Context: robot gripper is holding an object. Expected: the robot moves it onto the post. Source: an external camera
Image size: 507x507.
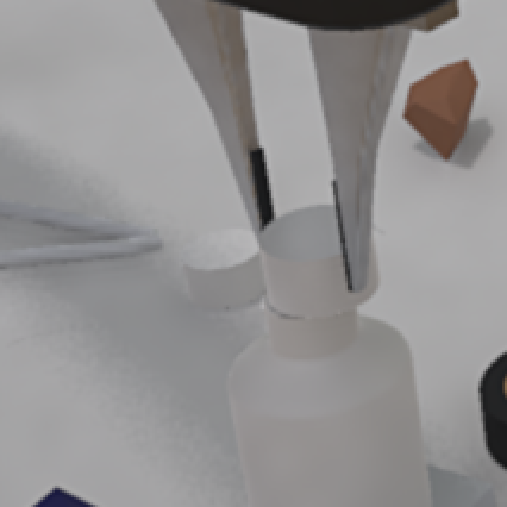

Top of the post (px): (308,292)
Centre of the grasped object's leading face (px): (324,288)
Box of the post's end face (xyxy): [264, 269, 351, 316]
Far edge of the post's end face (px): (305,271)
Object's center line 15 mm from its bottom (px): (317,240)
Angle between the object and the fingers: 0.0°
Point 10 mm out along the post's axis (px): (303,260)
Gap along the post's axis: 1.3 mm
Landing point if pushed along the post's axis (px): (325,292)
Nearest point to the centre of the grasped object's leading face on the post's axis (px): (307,288)
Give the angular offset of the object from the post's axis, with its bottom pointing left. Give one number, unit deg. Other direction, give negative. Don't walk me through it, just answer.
0.0
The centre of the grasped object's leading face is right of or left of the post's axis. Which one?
Right
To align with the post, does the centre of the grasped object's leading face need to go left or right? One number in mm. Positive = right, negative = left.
-4.4
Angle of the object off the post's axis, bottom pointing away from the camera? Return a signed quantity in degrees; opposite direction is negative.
0.0
